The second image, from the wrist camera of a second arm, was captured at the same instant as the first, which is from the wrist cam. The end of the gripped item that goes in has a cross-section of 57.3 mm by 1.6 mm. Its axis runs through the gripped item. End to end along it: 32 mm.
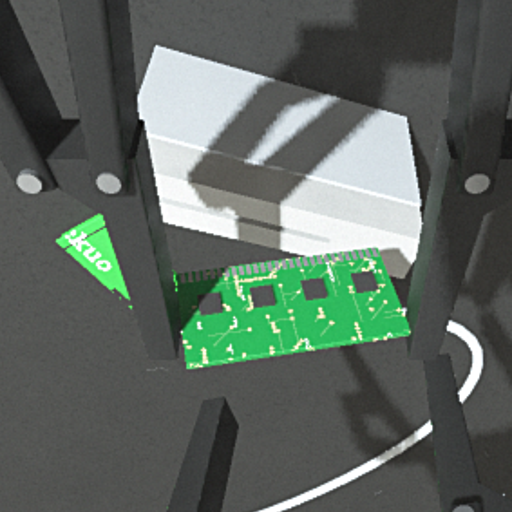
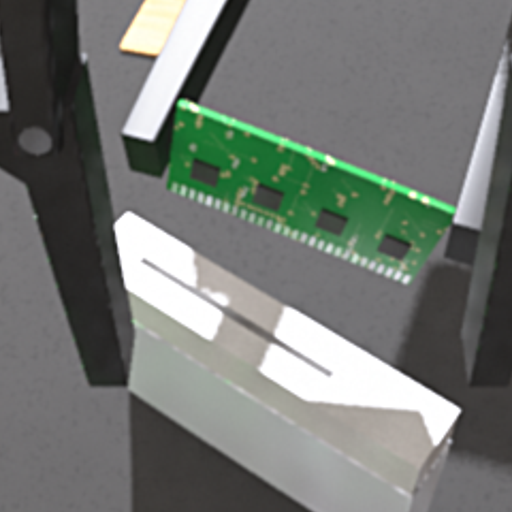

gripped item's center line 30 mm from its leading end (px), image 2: (316, 162)
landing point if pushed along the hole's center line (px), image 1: (281, 199)
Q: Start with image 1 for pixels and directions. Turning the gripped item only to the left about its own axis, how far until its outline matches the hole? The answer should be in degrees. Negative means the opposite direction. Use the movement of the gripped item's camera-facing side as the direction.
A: -16
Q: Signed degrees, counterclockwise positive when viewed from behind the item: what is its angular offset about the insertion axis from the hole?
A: +16
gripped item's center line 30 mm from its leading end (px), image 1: (299, 343)
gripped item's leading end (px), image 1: (277, 261)
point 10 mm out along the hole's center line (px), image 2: (229, 293)
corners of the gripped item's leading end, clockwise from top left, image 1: (178, 273), (374, 246), (373, 250), (178, 277)
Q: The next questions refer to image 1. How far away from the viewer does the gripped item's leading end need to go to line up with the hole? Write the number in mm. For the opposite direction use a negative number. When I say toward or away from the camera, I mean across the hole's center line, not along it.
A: 9
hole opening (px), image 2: (232, 315)
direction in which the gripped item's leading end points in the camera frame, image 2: [-0.18, 0.37, 0.91]
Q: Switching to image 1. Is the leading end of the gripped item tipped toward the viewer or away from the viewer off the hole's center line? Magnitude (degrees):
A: toward, 1°
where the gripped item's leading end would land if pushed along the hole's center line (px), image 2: (290, 300)
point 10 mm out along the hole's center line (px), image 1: (241, 240)
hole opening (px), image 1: (244, 220)
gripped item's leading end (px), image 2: (288, 233)
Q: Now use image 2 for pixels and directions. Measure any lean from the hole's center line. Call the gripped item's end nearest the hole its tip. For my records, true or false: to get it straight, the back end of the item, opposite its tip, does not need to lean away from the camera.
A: False
